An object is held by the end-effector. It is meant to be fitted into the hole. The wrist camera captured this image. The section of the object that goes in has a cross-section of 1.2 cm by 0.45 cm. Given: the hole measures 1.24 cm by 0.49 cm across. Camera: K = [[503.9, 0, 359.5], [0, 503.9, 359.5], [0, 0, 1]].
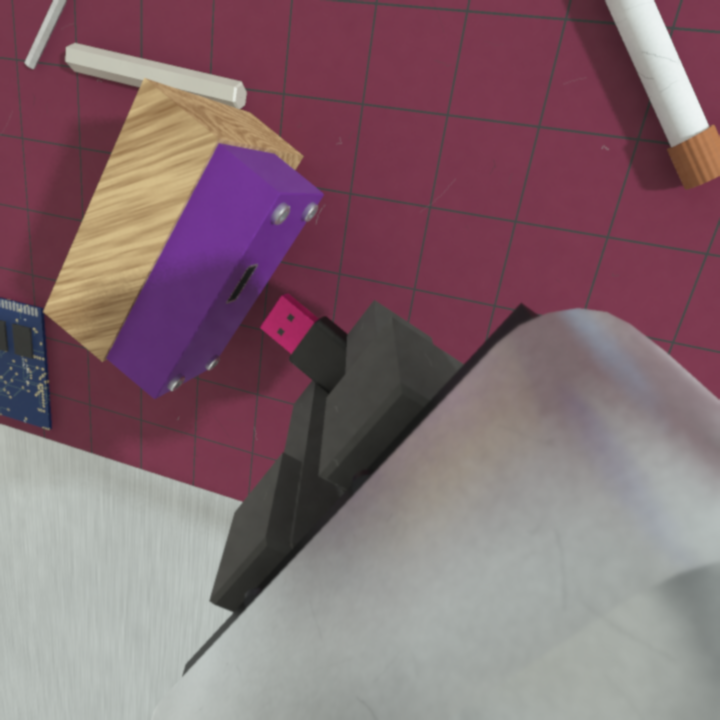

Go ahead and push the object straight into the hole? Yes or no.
Yes. It's lined up and straight, so push it straight in.
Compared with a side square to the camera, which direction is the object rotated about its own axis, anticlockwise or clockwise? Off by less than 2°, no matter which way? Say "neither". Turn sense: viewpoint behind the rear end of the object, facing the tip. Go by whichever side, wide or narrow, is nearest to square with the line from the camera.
anticlockwise
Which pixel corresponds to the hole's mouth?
(241, 283)
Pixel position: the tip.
(273, 310)
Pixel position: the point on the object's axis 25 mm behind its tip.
(341, 366)
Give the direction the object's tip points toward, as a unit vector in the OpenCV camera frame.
[-0.77, -0.64, 0.03]
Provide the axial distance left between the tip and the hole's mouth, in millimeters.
11.7 mm
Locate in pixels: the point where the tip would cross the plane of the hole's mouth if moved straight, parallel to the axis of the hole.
(241, 283)
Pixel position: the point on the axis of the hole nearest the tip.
(273, 310)
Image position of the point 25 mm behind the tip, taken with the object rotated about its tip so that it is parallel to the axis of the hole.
(341, 366)
